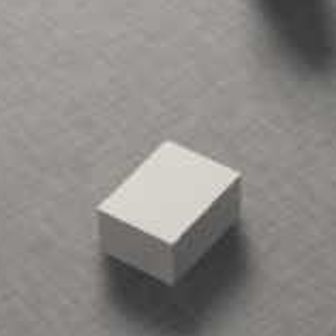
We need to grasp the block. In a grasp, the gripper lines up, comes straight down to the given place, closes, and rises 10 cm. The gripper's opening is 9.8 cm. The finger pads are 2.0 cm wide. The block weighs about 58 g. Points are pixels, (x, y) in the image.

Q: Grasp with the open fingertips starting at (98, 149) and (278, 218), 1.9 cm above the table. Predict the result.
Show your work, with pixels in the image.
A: Way in: clear.
The fingers overlap it by 0.9 cm from their tips.
Width at the pads: 4.2 cm
Once gripped, the pads press on it head-on.
Weight: about 58 g
Center of mass: (170, 211), 1.6 cm horizontally from the middle of where it's gripped
The pads can hold that.
Answer: It's held firmly, and lifts cleanly.
